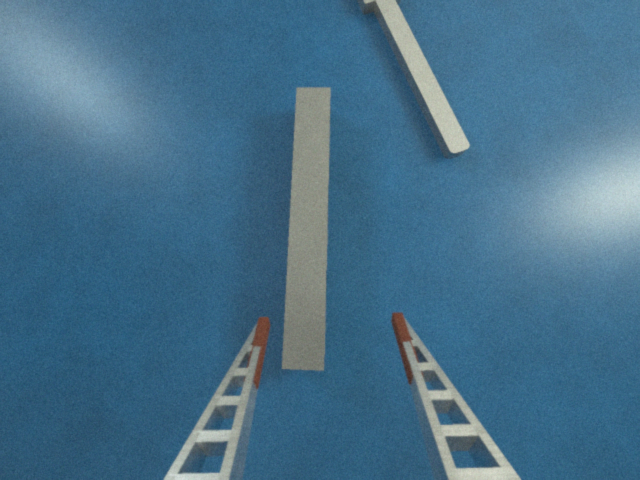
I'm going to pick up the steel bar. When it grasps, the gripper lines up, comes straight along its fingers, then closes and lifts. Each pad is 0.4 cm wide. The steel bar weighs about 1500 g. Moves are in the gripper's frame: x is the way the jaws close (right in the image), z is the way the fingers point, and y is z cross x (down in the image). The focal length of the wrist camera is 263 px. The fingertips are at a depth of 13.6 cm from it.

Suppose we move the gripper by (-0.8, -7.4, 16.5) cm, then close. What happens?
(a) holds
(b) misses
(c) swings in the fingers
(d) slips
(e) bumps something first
c

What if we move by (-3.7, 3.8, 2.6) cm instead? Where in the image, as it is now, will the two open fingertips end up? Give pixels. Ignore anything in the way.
(229, 329) and (321, 326)

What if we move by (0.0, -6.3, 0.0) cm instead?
(244, 213) and (408, 206)
